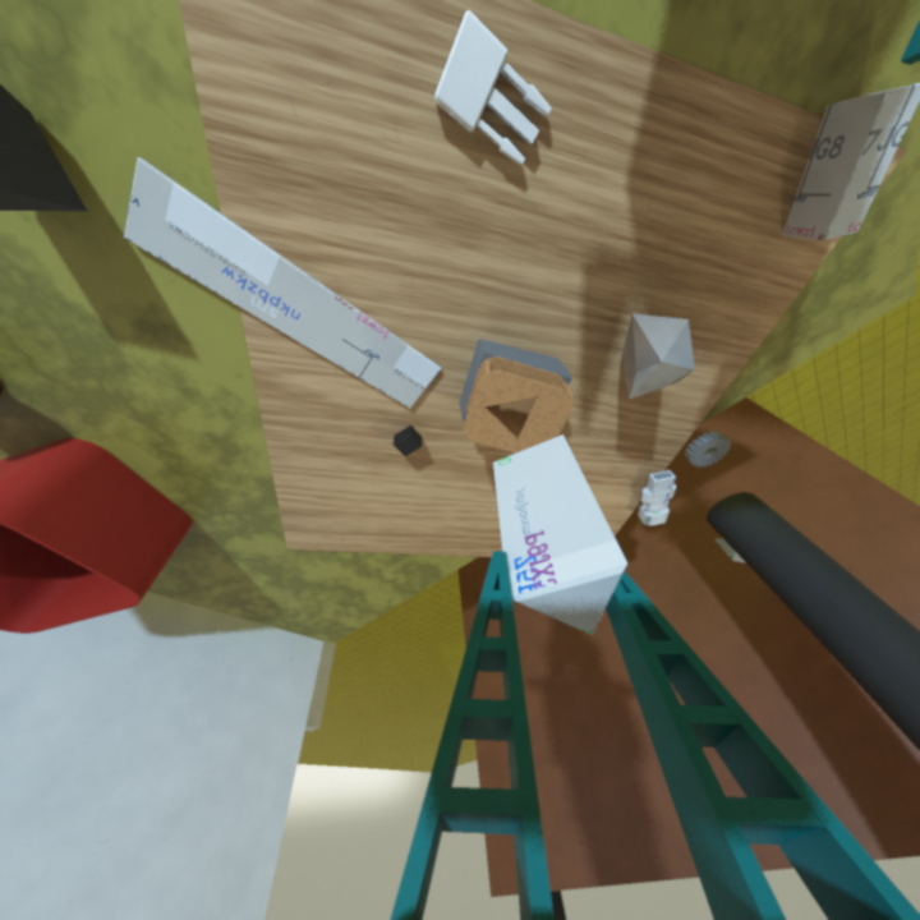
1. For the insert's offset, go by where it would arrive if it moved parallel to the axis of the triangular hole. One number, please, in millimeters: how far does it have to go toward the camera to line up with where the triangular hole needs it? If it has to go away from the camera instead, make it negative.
-12.0 mm
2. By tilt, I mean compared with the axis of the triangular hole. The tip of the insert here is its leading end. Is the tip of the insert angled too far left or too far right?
Too far left
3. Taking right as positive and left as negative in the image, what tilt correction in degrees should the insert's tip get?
3°
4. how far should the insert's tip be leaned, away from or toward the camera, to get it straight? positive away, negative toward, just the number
-3°
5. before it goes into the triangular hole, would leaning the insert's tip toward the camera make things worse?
no
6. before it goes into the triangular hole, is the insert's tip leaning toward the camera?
no
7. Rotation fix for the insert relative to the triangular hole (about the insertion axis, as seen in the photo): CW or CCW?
CW
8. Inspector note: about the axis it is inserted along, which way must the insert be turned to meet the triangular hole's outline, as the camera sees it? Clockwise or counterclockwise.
clockwise
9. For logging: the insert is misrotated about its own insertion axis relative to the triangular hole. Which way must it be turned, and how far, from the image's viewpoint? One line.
clockwise 12 degrees
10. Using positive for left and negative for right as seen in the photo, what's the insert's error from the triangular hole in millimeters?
-6.8 mm
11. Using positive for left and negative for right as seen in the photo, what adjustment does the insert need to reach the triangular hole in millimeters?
+6.8 mm
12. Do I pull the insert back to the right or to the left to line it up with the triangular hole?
left
